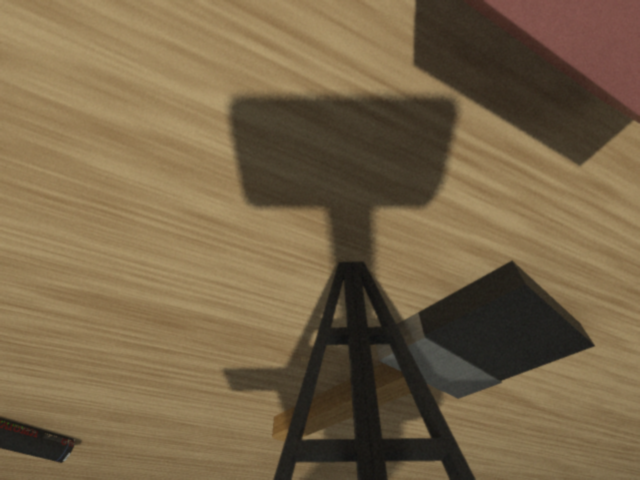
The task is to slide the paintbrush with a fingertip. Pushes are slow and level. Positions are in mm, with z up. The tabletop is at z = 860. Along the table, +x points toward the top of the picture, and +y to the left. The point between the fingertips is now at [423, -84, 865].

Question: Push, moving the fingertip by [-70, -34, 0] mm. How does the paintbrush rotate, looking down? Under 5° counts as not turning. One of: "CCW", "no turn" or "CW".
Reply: no turn

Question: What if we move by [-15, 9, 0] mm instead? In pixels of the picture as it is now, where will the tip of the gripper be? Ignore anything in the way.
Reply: [325, 291]
